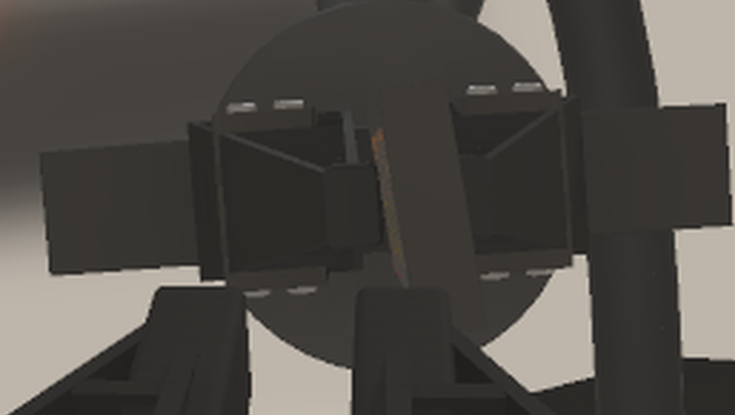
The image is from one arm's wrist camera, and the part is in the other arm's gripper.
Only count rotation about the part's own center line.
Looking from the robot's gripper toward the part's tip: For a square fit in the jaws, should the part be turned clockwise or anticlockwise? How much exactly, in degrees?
5.8° anticlockwise
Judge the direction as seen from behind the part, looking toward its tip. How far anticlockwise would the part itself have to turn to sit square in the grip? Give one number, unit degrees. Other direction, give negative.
+5.8
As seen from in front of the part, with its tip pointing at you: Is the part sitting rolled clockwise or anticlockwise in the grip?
anticlockwise
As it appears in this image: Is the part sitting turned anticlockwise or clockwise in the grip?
anticlockwise
